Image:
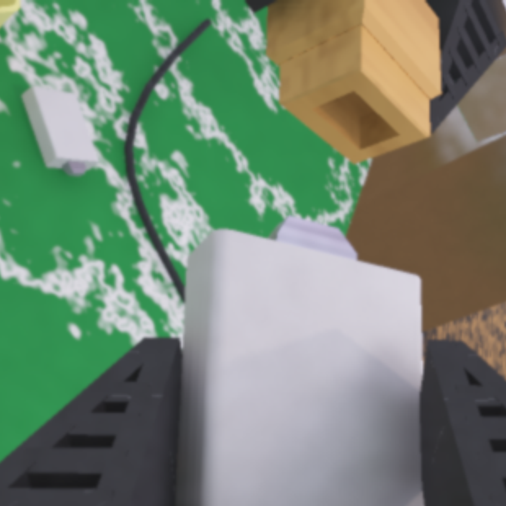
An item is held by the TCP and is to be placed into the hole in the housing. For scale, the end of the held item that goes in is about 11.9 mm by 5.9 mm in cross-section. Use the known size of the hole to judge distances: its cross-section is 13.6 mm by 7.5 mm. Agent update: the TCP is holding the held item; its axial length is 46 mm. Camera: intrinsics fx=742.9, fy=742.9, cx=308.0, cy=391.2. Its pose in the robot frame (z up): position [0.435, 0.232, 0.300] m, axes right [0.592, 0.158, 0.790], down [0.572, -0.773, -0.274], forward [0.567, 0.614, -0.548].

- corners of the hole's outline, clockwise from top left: (311, 109), (354, 90), (400, 134), (359, 150)
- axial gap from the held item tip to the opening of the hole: 22.6 mm
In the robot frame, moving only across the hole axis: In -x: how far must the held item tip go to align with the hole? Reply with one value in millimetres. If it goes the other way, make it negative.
-11.2
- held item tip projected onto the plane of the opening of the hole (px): (308, 81)
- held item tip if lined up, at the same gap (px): (358, 258)
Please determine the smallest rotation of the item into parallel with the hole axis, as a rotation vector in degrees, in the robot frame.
[0, 0, 0]
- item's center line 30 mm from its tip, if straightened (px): (305, 448)
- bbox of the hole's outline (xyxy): [311, 90, 400, 150]
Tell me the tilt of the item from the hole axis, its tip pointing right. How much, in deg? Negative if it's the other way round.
0.0
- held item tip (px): (307, 227)
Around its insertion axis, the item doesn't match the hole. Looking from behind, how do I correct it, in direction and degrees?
Clockwise by 25.0°
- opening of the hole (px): (357, 122)
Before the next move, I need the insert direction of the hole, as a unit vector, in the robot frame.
[-0.41, 0.90, 0.14]
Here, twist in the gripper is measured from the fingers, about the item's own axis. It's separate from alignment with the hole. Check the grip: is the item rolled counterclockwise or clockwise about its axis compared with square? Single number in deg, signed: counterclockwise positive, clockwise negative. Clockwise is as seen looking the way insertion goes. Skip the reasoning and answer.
-28.5
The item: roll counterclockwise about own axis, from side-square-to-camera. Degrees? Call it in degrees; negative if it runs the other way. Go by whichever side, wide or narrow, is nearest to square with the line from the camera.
-28.7
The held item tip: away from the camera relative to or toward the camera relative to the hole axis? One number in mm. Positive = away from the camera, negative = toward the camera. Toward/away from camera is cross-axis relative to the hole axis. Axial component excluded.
-10.0
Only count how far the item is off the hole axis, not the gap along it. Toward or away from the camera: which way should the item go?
Away from the camera
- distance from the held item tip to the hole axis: 12.3 mm
